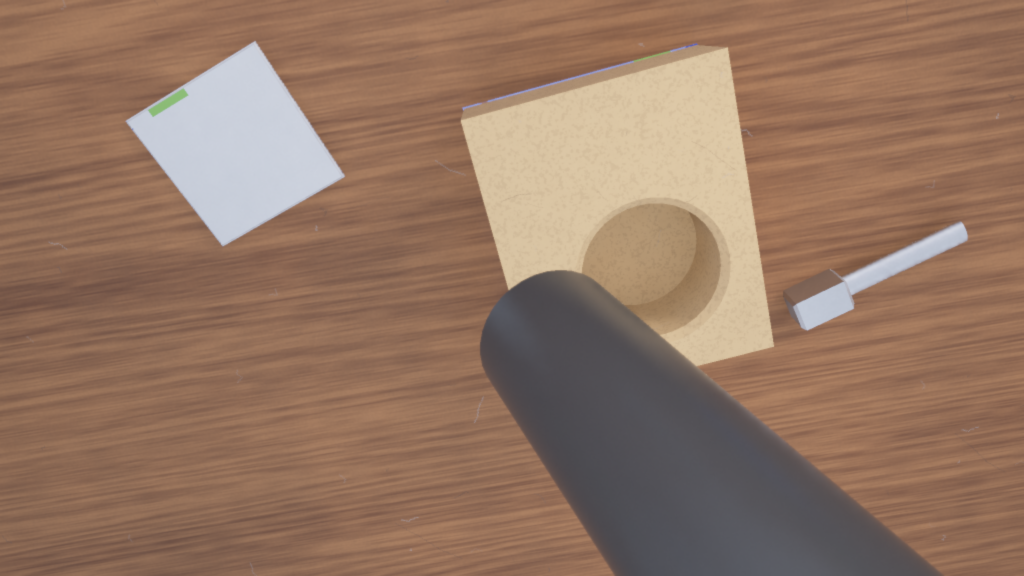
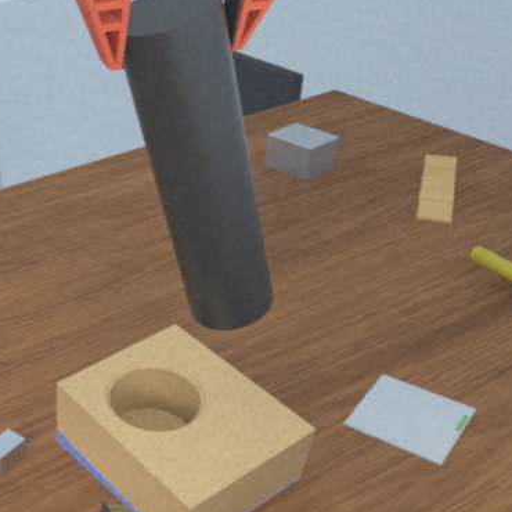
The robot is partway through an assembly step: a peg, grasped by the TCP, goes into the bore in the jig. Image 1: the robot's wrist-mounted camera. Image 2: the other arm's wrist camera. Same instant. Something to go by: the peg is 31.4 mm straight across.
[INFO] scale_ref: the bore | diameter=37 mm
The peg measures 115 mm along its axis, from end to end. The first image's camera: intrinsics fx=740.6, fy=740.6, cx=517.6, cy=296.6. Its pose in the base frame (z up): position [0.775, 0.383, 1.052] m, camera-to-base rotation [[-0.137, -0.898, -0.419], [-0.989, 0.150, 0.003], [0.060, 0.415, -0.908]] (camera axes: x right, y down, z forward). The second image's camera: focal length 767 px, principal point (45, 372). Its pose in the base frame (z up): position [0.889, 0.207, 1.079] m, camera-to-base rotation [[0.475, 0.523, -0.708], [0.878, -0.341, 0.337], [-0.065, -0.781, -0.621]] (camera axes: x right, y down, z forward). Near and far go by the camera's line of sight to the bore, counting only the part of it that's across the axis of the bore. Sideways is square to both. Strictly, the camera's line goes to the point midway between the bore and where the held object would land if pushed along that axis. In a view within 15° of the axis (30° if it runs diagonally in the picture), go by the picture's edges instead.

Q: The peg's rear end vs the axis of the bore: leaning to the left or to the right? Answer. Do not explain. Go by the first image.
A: Right
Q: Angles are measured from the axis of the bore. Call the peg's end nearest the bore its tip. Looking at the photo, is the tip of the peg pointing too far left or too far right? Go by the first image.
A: It's pointing too far left.
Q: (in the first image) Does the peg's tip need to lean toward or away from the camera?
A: It needs to lean away from the camera.
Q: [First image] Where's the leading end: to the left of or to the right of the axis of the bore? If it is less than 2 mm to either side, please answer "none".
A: Left
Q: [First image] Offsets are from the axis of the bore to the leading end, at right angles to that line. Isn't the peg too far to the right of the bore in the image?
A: No
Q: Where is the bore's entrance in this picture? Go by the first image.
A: (653, 274)
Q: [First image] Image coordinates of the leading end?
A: (550, 338)
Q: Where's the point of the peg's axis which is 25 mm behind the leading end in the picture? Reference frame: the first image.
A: (601, 396)
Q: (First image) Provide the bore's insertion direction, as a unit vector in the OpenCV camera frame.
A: [-0.04, -0.34, 0.94]
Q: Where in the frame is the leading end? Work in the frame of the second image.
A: (231, 301)
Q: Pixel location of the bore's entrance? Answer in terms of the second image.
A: (155, 394)
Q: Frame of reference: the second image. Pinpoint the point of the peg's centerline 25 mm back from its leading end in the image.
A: (220, 251)
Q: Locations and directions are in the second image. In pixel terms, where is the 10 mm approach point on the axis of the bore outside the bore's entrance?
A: (157, 376)
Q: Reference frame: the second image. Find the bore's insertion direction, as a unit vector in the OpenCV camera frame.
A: [0.02, 0.74, 0.67]
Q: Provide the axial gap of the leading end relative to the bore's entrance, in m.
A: 0.038
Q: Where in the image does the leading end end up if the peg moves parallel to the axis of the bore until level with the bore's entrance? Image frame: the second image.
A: (218, 373)
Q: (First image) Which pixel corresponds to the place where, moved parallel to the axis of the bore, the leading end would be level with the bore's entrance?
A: (538, 281)
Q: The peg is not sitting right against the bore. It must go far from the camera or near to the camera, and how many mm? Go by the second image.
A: Near to the camera, by 18 mm.
